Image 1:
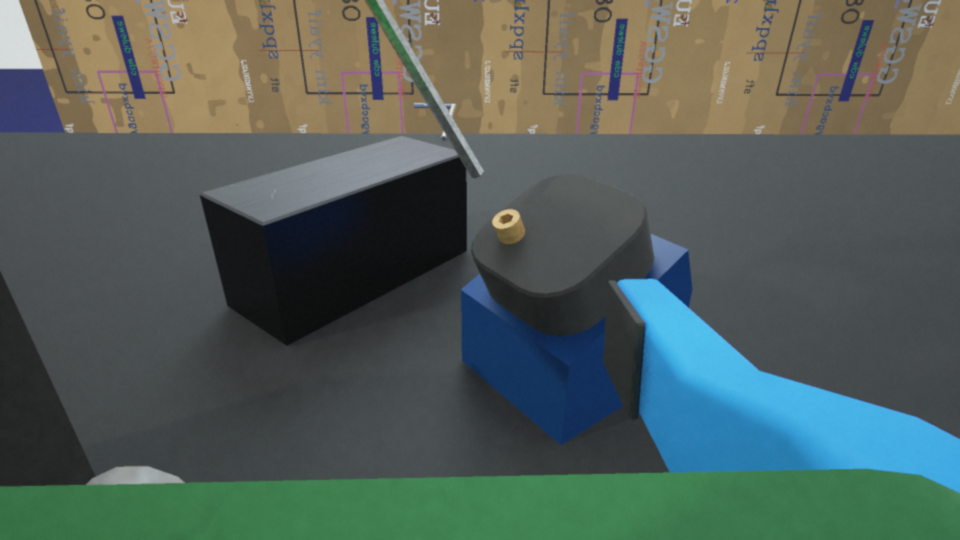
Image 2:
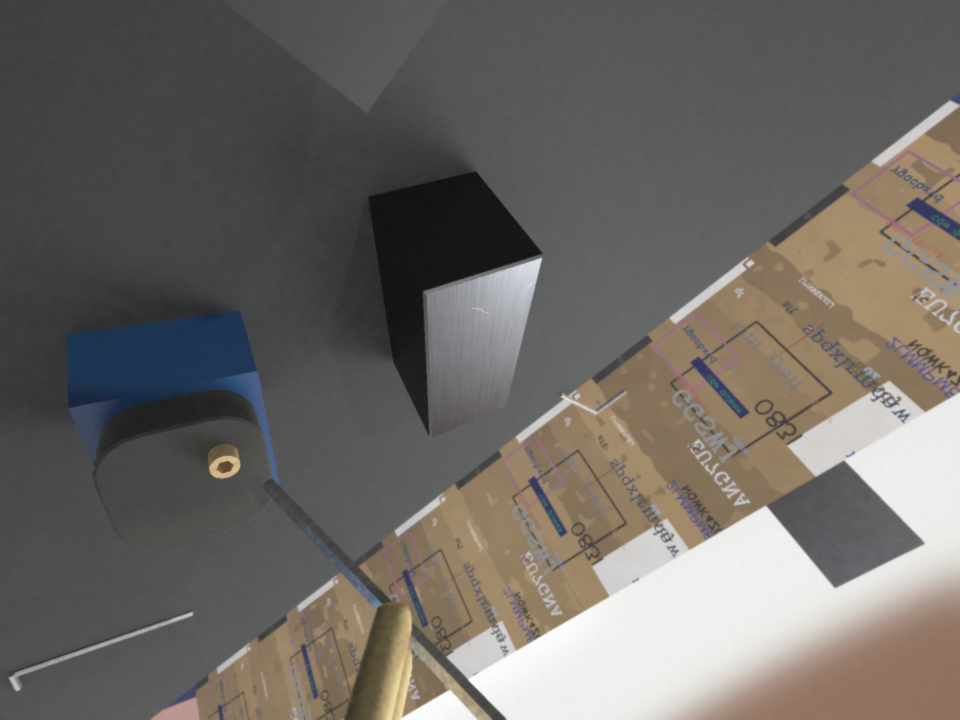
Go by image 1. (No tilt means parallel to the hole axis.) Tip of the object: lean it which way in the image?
Left
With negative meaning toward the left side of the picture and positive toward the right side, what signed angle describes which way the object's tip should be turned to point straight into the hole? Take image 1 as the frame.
-9°
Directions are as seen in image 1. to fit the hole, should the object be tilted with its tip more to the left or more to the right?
left
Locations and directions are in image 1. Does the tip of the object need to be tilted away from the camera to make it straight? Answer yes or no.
yes
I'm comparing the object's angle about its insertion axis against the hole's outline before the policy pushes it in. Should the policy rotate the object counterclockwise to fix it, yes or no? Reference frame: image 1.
Yes.
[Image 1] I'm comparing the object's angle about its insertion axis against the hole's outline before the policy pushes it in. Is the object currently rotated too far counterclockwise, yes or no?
No.
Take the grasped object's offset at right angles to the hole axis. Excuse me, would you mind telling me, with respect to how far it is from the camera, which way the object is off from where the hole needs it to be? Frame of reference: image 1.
Too far from the camera
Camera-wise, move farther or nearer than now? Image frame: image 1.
Nearer
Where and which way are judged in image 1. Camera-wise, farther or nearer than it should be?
Farther
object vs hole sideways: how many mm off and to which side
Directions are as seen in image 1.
2 mm, left
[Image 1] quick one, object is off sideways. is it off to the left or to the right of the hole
to the left
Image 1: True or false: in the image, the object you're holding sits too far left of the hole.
True
